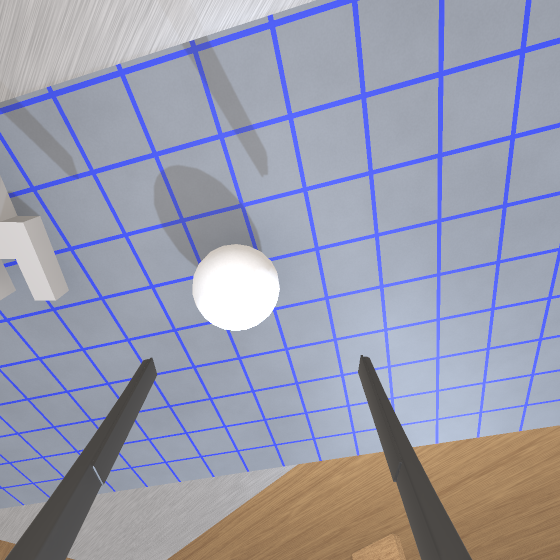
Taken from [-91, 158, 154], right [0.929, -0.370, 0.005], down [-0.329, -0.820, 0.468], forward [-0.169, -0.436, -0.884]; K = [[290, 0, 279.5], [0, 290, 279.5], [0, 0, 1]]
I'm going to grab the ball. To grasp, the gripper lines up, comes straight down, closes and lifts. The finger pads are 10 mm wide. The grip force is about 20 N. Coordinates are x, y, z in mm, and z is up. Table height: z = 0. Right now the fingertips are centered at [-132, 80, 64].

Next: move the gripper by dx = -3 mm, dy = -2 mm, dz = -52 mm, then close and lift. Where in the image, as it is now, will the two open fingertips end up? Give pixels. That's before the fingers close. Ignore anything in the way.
[186, 304] and [332, 302]

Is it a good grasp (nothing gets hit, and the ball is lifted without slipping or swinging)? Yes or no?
No

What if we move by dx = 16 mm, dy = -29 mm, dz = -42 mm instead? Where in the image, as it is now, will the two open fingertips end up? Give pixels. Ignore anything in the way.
[234, 340] and [381, 338]

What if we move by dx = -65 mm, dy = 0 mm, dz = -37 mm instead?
[80, 350] and [230, 348]

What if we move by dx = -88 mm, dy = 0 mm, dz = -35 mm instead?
[46, 364] and [194, 362]

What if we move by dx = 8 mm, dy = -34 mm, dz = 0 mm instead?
[211, 411] and [394, 409]

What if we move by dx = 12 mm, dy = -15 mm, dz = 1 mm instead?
[197, 383] and [395, 380]

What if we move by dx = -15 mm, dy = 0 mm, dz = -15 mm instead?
[140, 351] and [320, 349]

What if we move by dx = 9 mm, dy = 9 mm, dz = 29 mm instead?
[129, 405] and [403, 401]

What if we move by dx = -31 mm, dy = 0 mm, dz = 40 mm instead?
[22, 487] and [294, 484]
